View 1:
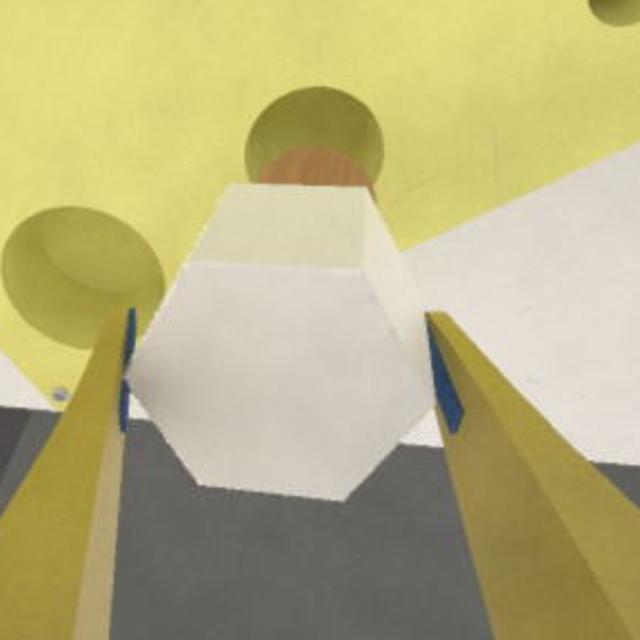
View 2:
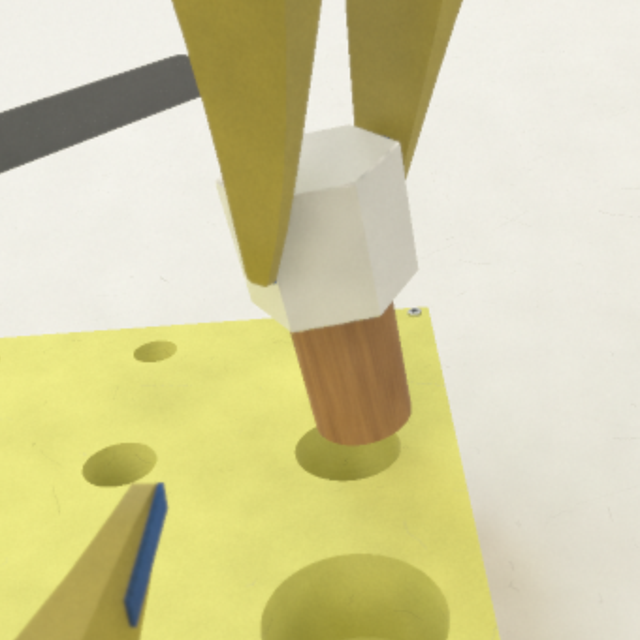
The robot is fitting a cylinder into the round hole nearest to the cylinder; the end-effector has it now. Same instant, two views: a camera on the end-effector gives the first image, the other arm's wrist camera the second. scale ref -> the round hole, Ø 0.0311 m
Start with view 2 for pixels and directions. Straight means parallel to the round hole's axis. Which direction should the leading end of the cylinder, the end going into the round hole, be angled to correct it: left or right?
left

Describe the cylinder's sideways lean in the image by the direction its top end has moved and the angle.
Left, 7.2°

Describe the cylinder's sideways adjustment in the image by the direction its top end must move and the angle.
Right, 7.2°

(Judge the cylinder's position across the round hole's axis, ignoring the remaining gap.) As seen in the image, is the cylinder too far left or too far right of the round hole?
Too far right

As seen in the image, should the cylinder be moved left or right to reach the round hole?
Left

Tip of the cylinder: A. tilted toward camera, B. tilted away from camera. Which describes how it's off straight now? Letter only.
B

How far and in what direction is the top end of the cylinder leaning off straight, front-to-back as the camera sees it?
2.8° toward the camera

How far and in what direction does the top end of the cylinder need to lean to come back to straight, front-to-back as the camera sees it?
2.8° away from the camera

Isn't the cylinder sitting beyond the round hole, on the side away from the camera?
No

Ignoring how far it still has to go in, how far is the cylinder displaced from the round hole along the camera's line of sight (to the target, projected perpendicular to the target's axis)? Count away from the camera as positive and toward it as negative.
-4 mm
